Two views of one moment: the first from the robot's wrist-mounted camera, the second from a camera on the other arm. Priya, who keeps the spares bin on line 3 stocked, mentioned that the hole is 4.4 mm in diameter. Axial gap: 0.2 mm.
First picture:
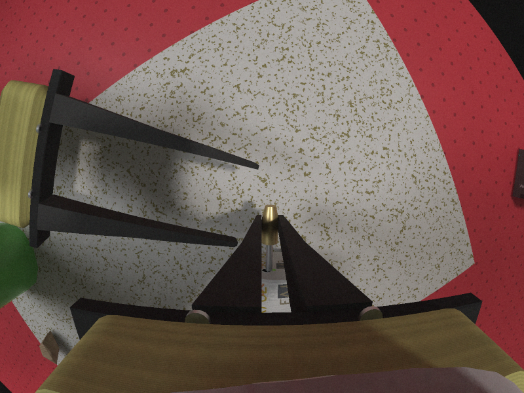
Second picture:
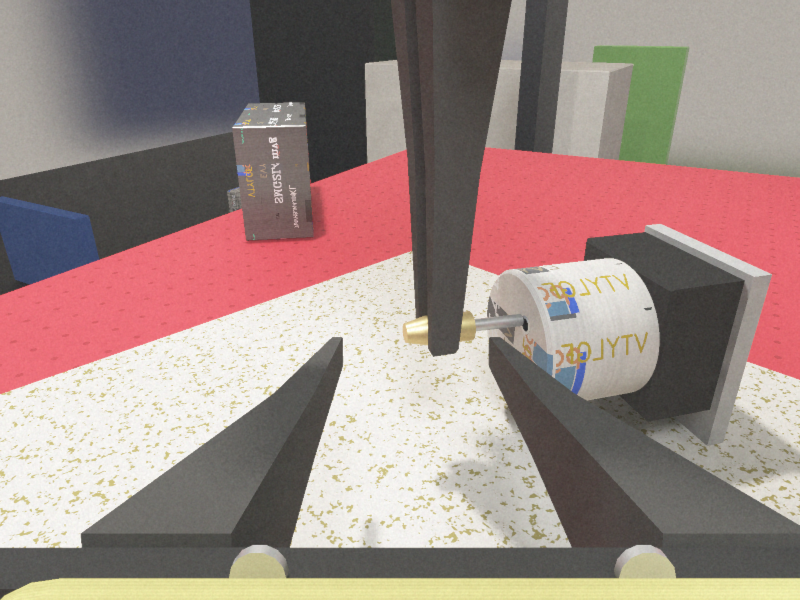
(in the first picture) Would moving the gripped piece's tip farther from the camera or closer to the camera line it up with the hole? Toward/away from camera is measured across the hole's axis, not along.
farther
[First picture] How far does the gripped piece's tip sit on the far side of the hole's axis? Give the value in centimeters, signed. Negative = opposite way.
-0.09
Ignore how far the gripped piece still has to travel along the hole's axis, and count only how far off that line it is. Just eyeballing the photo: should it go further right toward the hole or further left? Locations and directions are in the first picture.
It should go further left.
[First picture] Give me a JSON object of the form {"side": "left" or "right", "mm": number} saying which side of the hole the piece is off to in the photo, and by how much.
{"side": "right", "mm": 1.9}
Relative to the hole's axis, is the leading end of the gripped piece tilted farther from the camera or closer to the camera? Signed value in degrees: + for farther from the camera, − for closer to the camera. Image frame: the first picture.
1
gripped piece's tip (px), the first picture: [268, 270]
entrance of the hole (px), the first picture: [265, 270]
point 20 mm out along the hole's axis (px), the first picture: [265, 238]
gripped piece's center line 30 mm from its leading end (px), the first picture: [270, 222]
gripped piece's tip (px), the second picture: [522, 319]
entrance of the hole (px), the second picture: [525, 324]
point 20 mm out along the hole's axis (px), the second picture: [467, 333]
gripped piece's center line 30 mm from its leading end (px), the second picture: [434, 329]
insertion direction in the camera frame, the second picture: [0.96, -0.12, 0.24]
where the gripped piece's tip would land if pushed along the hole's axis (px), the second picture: [522, 319]
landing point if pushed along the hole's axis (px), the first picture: [268, 271]
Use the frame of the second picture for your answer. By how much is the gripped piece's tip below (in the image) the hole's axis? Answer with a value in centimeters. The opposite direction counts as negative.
-0.18
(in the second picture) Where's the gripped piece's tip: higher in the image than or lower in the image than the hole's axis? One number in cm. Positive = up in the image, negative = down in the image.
0.18
